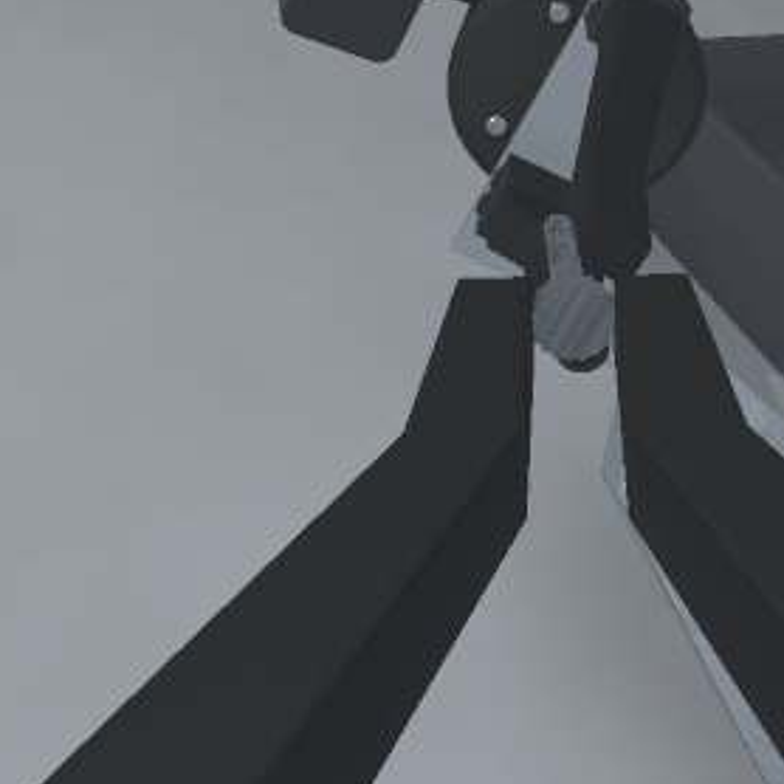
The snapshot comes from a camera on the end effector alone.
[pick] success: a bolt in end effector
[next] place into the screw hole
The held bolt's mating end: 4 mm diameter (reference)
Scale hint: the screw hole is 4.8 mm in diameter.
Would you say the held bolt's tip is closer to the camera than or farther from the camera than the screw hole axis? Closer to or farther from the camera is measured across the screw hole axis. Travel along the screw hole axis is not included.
closer

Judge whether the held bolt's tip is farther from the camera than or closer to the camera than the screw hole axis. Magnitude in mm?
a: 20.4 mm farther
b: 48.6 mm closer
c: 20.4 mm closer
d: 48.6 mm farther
c

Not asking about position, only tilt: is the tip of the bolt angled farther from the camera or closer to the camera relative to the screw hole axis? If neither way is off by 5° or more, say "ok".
ok

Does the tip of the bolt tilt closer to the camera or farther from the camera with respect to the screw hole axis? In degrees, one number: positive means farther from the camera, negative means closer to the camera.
1

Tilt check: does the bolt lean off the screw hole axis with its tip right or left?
left

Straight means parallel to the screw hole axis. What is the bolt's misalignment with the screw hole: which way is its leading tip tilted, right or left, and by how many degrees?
Left, 5 degrees

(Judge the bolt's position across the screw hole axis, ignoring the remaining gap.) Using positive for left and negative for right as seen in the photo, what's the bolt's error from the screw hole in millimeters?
+3.0 mm

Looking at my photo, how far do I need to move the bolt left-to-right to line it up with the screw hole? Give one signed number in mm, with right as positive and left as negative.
+3.0 mm
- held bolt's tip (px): (558, 226)
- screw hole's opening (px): (581, 351)
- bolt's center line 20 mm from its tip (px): (571, 304)
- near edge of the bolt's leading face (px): (557, 213)

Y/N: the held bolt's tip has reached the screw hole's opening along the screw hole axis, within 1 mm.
yes
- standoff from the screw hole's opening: 0.8 mm
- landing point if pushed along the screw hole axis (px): (558, 224)
